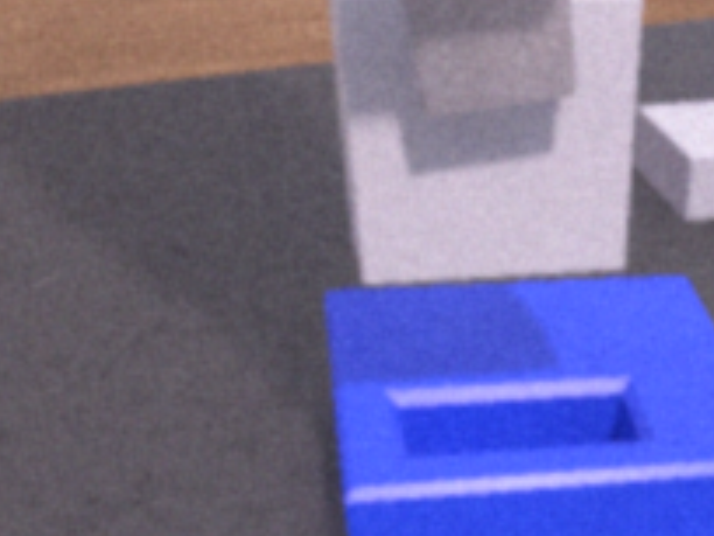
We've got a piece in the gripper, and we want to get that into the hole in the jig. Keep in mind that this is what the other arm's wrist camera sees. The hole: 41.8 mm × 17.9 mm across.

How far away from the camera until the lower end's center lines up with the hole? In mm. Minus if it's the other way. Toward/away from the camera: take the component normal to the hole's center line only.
1.1
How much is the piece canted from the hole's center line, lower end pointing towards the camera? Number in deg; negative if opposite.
0
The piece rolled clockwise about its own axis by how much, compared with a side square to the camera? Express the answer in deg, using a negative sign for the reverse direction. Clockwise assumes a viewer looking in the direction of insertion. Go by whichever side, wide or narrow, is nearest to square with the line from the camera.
-10
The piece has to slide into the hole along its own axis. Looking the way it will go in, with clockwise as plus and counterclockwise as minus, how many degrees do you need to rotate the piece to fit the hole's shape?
+3°
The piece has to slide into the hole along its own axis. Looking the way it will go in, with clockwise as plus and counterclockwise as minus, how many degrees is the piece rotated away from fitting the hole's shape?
-3°
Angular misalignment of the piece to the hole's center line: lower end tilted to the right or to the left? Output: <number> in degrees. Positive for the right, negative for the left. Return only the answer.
0
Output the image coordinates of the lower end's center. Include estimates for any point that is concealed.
[487, 252]
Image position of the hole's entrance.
[519, 415]
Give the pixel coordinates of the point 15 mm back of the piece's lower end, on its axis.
[485, 155]
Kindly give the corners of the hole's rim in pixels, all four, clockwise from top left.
[397, 396], [621, 383], [644, 435], [406, 451]
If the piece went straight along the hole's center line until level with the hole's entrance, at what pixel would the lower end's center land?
[490, 418]
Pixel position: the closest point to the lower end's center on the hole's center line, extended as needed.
[520, 250]
